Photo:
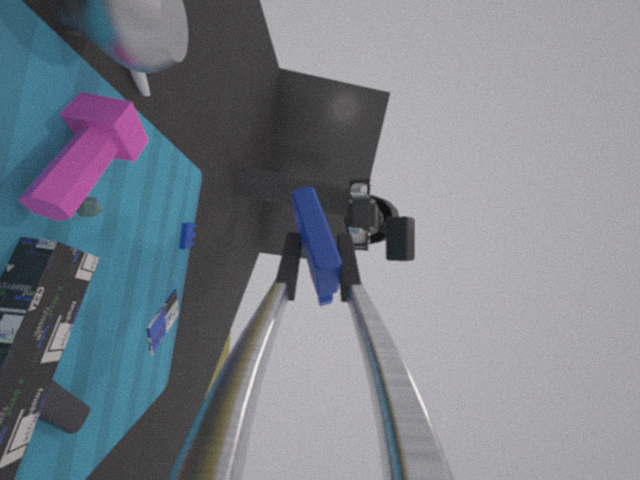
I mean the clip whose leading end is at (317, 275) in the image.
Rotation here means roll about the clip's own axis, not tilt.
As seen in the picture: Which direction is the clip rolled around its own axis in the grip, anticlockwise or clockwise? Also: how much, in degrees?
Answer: 17° anticlockwise
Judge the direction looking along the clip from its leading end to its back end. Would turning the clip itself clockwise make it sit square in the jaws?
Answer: no
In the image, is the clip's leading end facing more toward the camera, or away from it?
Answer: away
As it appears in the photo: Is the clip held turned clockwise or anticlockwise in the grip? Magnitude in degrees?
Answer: 17° anticlockwise
